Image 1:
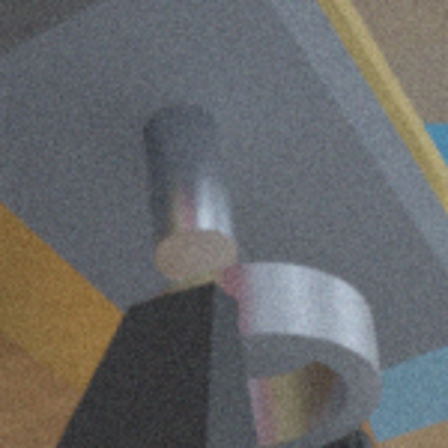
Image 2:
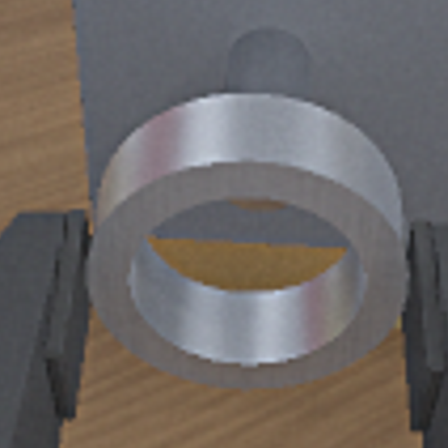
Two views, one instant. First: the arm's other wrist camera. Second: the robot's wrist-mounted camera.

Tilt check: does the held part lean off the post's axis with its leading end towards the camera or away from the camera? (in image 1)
Towards
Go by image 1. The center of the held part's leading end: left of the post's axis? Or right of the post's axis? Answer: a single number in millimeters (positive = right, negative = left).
5
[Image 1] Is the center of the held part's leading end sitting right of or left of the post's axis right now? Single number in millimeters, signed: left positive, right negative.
-5
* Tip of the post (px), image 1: (196, 256)
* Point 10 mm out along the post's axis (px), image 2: (255, 232)
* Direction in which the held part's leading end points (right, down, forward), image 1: [-0.07, -0.84, 0.54]
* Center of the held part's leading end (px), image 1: (250, 333)
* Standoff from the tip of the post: 15 mm
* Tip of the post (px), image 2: (260, 173)
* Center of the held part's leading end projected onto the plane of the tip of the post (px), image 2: (257, 125)
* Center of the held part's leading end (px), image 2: (249, 216)
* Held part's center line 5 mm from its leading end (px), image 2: (248, 254)
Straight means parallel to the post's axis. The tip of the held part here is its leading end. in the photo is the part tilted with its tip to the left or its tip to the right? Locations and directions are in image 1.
right
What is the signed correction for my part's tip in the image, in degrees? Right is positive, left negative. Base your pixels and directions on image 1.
-3°
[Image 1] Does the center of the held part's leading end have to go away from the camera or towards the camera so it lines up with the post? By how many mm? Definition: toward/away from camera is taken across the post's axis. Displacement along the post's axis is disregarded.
Away, 3 mm
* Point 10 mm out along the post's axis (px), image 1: (203, 319)
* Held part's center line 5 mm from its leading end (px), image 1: (254, 371)
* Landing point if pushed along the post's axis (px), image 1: (236, 235)
